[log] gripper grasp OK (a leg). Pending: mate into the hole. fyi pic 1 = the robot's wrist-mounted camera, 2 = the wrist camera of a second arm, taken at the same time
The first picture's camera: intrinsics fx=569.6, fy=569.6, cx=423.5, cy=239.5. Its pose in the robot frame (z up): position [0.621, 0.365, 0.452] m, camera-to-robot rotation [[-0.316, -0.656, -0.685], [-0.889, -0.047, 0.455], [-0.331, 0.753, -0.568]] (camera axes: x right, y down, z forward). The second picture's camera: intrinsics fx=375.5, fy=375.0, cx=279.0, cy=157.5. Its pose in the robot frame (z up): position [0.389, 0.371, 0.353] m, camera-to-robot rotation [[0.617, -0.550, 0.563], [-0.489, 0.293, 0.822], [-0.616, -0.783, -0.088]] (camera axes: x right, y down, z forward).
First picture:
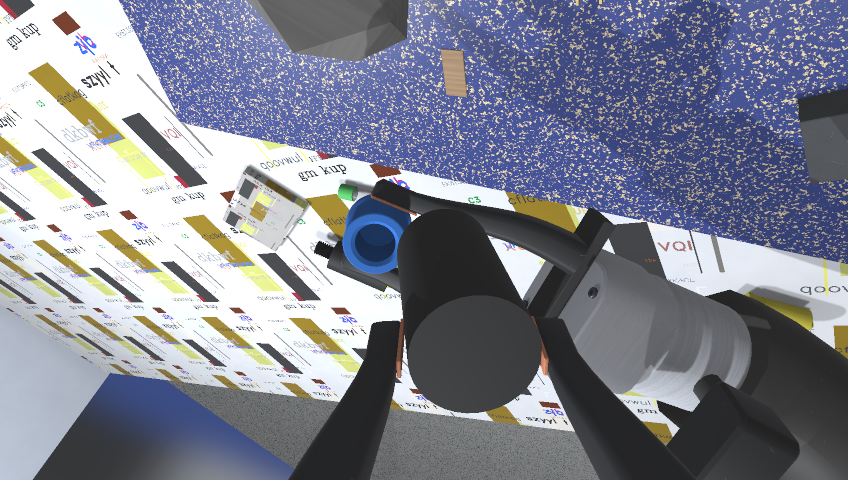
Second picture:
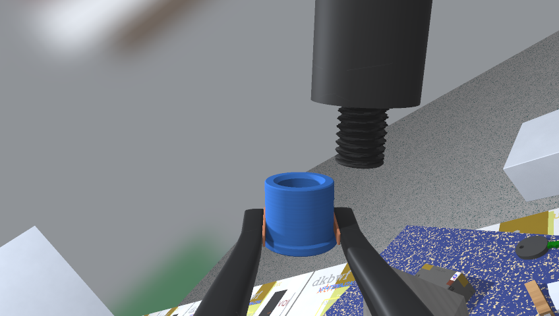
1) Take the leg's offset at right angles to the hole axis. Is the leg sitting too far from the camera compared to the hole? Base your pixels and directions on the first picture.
No

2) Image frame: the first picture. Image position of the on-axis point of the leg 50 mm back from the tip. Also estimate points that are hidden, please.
x=455, y=290

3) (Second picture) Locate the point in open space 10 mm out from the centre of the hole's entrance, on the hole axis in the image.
x=299, y=154

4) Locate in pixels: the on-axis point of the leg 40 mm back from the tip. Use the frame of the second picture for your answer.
x=369, y=31

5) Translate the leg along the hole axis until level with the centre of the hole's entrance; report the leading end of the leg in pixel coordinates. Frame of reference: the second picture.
x=358, y=194

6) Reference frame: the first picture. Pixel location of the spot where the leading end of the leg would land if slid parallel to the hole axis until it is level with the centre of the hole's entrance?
x=437, y=225

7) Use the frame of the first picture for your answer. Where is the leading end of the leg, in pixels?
x=437, y=234

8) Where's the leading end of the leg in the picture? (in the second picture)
x=358, y=162

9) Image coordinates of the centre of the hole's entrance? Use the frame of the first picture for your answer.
x=374, y=244

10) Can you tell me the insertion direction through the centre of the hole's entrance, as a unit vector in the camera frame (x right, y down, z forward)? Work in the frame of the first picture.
[-0.01, -0.35, 0.94]

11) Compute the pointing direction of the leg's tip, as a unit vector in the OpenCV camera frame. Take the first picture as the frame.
[-0.08, -0.35, 0.94]

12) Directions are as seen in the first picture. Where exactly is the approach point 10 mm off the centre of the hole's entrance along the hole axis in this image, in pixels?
x=373, y=253

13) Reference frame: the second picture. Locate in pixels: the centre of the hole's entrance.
x=299, y=180

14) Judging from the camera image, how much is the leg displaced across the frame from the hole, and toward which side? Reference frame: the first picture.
24.3 mm toward the right

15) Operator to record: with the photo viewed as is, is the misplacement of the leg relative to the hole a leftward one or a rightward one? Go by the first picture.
Rightward

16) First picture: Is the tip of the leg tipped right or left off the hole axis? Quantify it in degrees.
left, 4.3°
